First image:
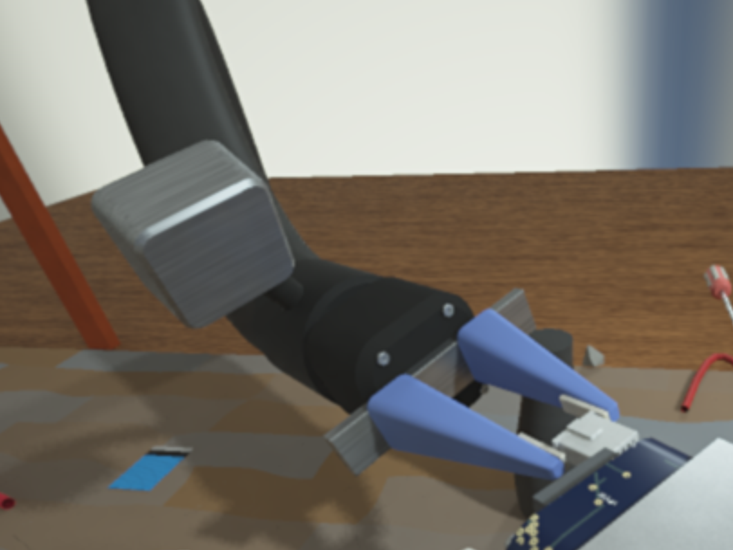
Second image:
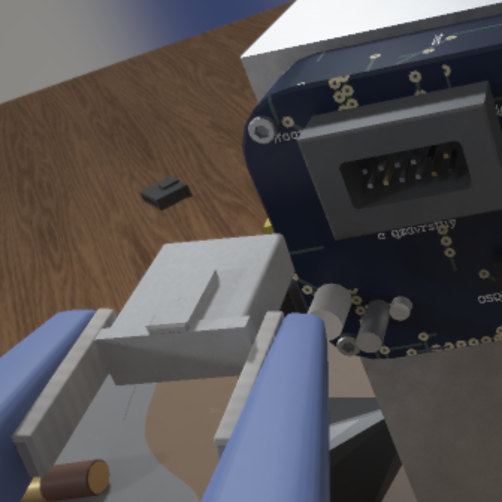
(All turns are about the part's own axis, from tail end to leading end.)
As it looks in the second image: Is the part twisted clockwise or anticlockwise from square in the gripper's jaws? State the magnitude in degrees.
anticlockwise, 7°

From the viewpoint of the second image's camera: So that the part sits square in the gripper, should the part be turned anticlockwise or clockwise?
clockwise

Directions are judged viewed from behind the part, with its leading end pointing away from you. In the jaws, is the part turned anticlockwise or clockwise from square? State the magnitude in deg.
anticlockwise, 7°

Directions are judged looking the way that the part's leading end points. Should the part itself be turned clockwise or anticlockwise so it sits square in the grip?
clockwise
